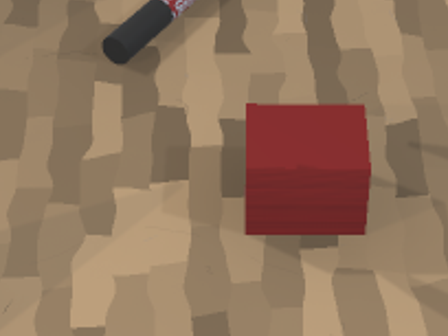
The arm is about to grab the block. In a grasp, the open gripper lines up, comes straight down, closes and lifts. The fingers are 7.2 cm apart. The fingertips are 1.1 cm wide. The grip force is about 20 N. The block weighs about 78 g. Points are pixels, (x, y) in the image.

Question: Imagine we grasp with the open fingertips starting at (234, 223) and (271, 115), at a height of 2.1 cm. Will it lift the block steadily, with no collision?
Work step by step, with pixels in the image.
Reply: Way in: clear.
The fingers overlap it by 1.8 cm from their tips.
Width at the pads: 4.3 cm
Once gripped, the pads press on it about 5° from head-on.
Weight: about 78 g
Center of mass: (305, 169), 2.3 cm horizontally from the middle of where it's gripped
The pads can hold that.
Answer: Yes
